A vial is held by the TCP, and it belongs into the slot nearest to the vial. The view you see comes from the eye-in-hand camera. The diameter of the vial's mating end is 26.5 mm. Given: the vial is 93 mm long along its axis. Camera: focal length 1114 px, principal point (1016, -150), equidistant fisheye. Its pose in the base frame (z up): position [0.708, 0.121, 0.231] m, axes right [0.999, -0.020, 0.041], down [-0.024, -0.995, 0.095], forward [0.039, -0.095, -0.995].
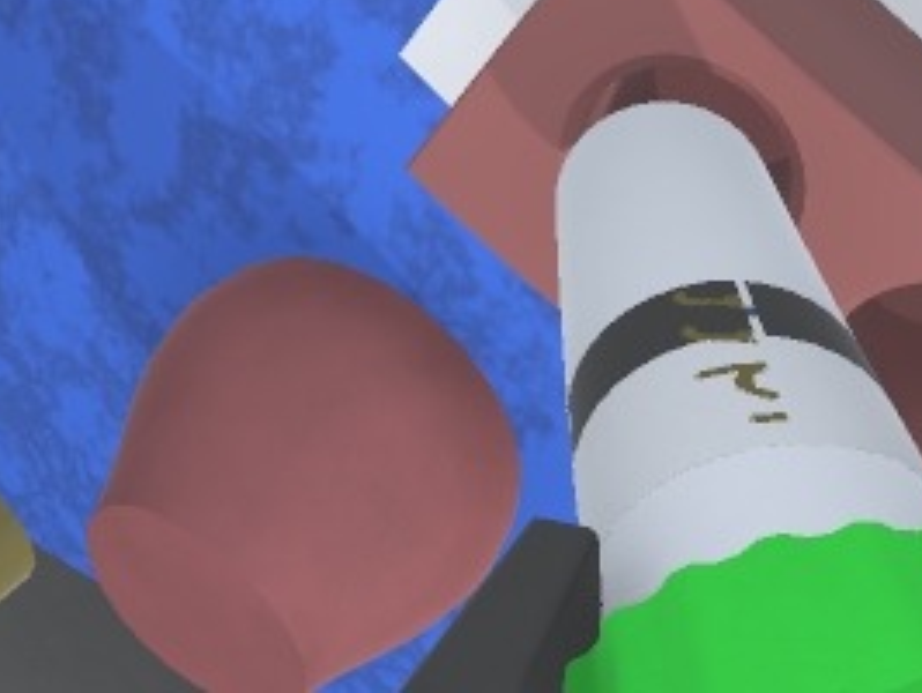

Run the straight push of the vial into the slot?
Not yet. Swing the vial's back end 21 degrees left, pivoting on its tip. Then guide it straight in.

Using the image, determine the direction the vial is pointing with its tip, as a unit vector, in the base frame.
[-0.35, 0.03, -0.94]

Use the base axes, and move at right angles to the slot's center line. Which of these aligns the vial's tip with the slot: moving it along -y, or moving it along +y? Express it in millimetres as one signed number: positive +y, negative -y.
0

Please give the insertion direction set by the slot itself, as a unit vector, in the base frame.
[0.00, 0.00, -1.00]

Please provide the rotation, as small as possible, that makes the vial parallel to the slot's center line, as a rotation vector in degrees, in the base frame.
[-2, -21, 0]

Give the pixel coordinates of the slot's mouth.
(678, 177)

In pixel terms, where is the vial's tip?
(663, 201)

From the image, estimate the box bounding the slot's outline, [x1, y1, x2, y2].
[572, 70, 789, 277]

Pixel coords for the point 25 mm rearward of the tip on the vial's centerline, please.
(689, 299)

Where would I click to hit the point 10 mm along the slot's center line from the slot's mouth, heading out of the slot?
(658, 208)

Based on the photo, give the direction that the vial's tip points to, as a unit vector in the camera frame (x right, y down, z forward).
[-0.39, -0.11, 0.91]

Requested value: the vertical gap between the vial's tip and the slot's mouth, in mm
8

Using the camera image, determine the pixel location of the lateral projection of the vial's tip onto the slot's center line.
(663, 201)

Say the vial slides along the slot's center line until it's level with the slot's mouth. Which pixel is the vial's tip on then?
(678, 177)
